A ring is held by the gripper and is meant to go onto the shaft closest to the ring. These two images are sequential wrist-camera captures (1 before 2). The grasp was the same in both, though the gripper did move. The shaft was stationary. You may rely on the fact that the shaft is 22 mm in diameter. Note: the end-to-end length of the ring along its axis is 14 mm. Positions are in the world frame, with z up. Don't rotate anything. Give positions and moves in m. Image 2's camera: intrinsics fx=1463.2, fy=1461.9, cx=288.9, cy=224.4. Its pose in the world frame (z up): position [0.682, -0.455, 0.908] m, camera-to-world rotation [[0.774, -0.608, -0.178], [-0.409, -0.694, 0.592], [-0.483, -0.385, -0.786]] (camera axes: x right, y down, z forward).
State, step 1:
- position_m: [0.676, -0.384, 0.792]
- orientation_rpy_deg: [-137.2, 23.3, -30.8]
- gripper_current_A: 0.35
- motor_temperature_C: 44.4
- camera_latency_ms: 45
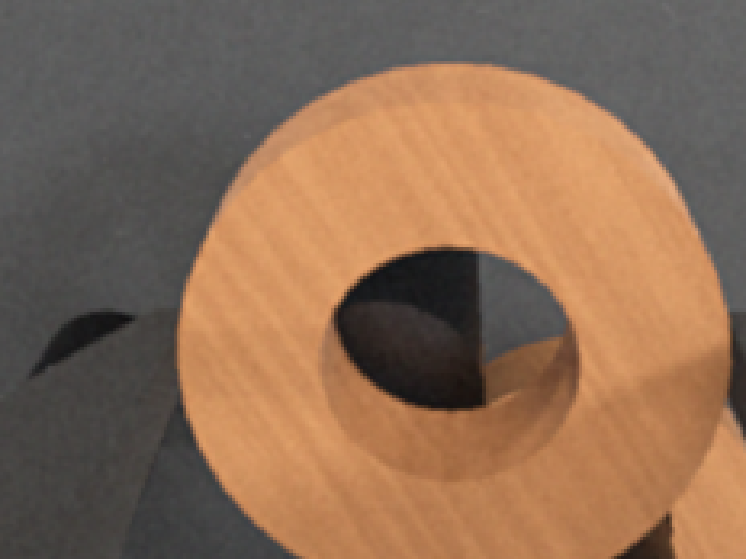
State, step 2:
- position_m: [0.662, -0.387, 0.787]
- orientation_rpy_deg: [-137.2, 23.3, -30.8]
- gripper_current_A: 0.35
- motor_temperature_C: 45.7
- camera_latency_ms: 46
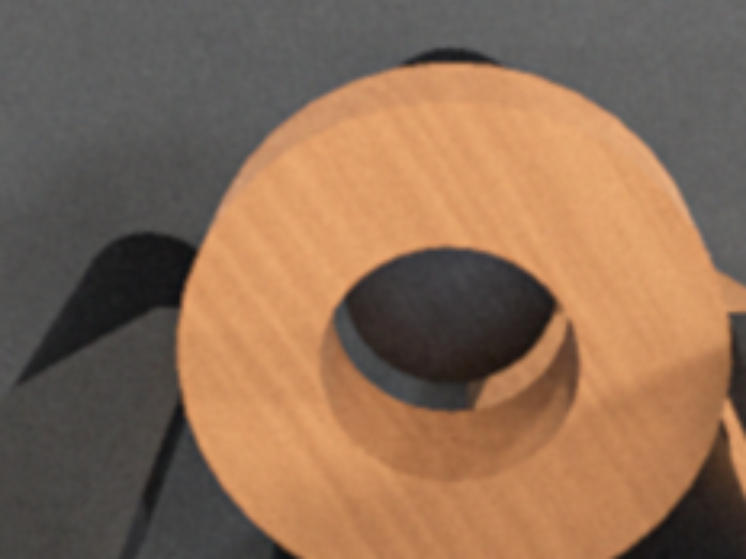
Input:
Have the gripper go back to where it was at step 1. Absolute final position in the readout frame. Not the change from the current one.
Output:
[0.676, -0.384, 0.792]
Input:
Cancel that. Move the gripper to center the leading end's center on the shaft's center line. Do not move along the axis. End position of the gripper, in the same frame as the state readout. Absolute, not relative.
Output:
[0.662, -0.387, 0.787]
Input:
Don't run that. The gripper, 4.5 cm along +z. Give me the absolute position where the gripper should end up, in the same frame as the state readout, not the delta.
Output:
[0.662, -0.387, 0.832]
